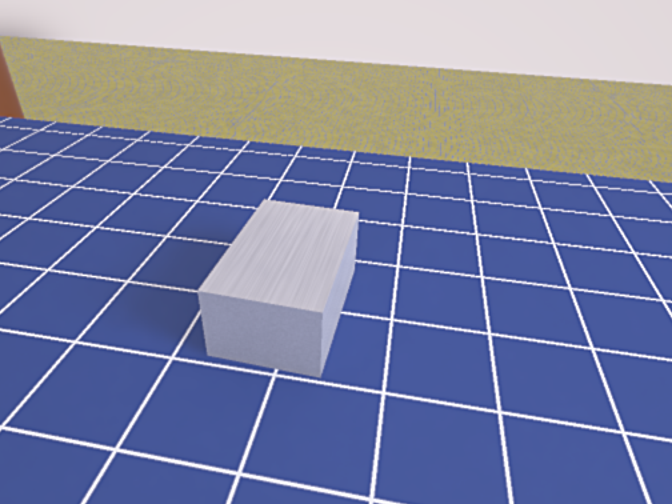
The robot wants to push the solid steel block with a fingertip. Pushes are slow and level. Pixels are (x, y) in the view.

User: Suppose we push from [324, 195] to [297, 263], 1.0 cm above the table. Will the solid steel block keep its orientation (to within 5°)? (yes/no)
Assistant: yes

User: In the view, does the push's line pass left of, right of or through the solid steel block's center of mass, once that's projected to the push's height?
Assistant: Through it

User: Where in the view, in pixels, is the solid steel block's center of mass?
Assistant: [289, 278]

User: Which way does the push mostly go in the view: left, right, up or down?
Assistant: down
